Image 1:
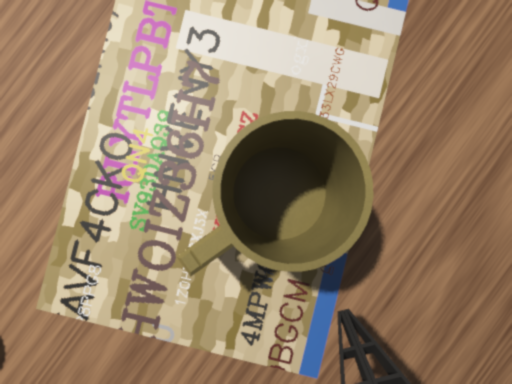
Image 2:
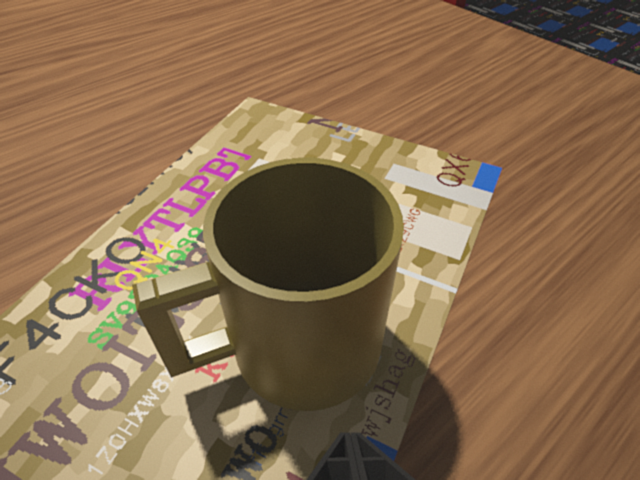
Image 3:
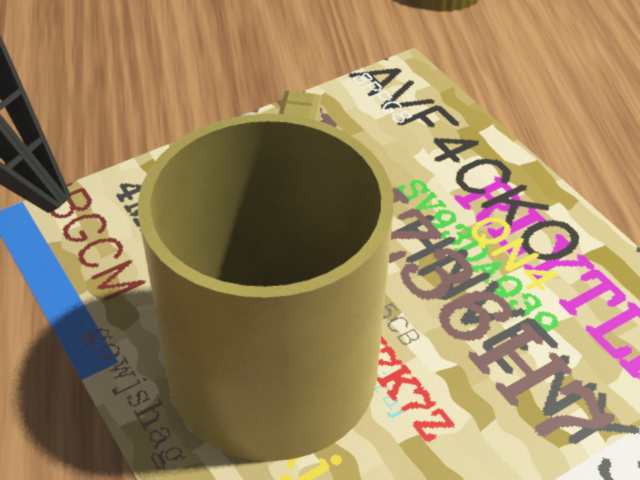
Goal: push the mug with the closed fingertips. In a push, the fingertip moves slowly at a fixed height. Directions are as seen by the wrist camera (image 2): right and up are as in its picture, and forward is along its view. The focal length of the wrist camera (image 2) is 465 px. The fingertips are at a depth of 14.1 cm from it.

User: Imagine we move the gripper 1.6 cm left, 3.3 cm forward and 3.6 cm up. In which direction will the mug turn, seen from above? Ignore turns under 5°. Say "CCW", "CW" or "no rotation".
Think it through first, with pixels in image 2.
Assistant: The push goes from [350, 445] to [302, 309].
In image 2, it goes mostly up.
The center of mass is at [292, 301]. Projected to the push's height, it's at [290, 272].
The push's line passes through the center of mass.
Pushing up, through the center of mass, slides it with almost no turn.
Answer: no rotation

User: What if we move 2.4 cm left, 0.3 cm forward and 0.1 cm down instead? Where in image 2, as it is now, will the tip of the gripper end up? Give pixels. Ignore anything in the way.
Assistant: [273, 443]

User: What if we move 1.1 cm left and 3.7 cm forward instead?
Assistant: [314, 402]

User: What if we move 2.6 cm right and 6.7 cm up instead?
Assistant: [436, 223]

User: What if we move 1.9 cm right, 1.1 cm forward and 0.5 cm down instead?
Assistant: [407, 447]
